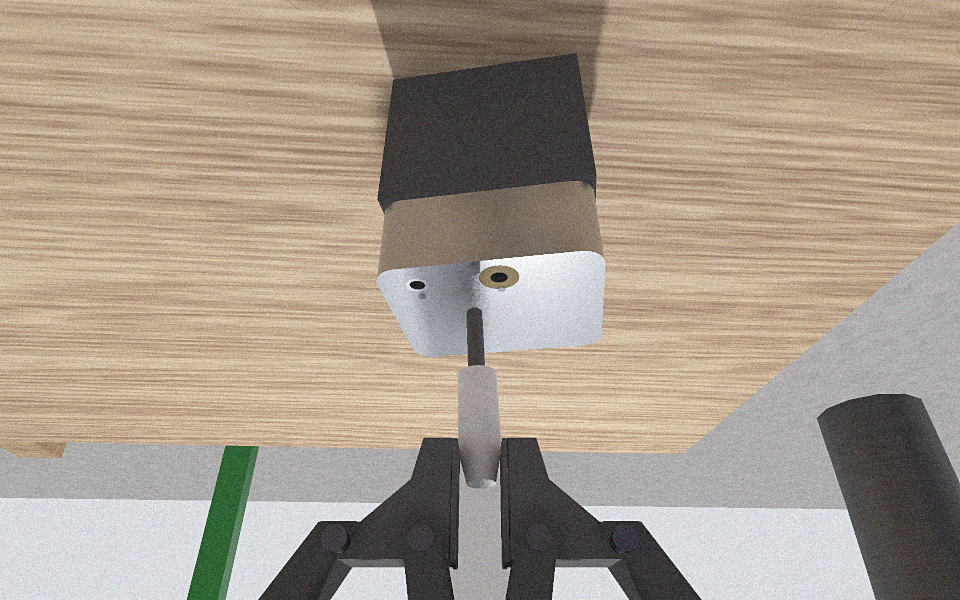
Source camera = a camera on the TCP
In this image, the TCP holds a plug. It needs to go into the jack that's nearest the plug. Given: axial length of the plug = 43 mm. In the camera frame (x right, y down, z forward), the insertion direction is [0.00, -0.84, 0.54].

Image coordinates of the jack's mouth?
(499, 277)

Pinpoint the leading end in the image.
(474, 310)

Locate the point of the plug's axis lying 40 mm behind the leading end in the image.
(480, 469)

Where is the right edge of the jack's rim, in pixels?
(507, 277)

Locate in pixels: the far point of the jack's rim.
(499, 282)

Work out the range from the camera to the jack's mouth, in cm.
13.9 cm

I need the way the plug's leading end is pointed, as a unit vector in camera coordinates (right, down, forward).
[-0.04, -0.81, 0.58]

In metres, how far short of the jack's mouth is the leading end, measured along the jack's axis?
0.008 m

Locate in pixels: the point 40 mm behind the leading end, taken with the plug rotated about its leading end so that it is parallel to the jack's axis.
(473, 472)

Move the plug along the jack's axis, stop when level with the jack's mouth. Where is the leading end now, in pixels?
(474, 285)

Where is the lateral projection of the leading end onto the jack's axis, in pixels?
(499, 303)

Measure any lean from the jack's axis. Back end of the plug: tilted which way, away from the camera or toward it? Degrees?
Toward the camera, 3°

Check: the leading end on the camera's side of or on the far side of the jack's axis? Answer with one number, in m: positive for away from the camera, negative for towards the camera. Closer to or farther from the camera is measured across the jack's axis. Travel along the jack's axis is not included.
0.003

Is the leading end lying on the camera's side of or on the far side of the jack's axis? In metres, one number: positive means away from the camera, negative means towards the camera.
0.003

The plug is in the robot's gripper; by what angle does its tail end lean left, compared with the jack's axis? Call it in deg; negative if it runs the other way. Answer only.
-2

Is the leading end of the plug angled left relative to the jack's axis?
Yes
